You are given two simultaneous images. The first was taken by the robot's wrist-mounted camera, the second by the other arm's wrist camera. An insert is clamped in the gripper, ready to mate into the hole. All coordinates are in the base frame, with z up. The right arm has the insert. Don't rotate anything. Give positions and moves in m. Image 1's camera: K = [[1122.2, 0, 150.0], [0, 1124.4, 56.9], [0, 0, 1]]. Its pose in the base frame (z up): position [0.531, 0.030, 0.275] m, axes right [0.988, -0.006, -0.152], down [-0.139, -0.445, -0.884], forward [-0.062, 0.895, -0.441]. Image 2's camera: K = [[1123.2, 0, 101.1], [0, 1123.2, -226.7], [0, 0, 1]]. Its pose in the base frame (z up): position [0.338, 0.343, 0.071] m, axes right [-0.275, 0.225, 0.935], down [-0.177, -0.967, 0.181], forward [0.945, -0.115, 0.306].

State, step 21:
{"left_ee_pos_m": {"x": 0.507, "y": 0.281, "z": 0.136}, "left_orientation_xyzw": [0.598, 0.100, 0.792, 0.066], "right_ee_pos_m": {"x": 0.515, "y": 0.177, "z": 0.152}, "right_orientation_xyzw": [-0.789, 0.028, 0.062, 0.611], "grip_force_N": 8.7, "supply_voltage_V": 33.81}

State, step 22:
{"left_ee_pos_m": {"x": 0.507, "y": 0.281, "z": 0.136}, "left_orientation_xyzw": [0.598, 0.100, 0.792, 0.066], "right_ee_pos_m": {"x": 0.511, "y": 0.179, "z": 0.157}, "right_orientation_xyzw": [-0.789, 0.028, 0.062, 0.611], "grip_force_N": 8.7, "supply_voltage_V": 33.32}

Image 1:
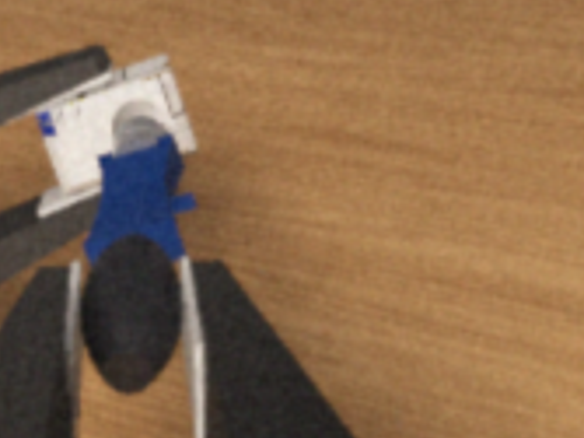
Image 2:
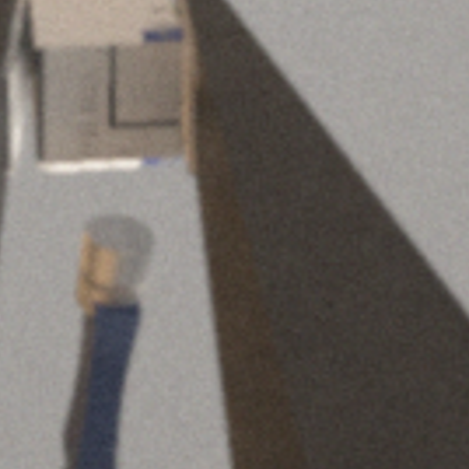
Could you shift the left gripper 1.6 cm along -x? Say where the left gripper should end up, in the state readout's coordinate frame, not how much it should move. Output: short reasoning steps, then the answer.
Now at {"x": 0.507, "y": 0.281, "z": 0.136}
Move by {"x": -0.016, "y": 0.000, "z": 0.000}
x: 0.507 - 0.016 = 0.491
y: 0.281 + 0.000 = 0.281
z: 0.136 + 0.000 = 0.136
Answer: {"x": 0.491, "y": 0.281, "z": 0.136}
